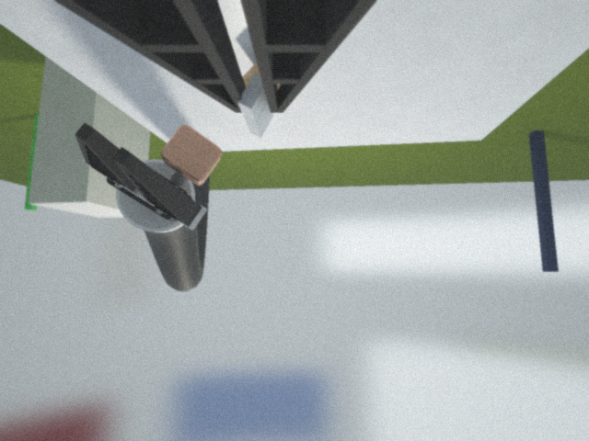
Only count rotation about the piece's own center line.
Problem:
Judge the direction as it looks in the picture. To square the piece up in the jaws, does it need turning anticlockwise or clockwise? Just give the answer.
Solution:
Anticlockwise
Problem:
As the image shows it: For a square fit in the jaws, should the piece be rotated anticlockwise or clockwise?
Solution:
Anticlockwise
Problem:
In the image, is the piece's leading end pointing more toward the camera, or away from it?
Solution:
Away
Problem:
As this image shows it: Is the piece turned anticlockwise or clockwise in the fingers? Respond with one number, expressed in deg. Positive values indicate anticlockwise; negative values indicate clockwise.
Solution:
-28
